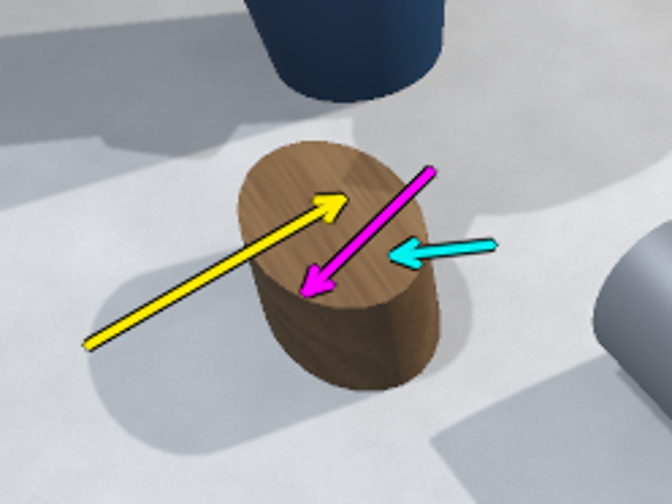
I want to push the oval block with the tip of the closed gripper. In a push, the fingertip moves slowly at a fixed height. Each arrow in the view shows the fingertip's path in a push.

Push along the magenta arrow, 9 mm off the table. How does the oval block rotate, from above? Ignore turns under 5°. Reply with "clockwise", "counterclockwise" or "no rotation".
counterclockwise
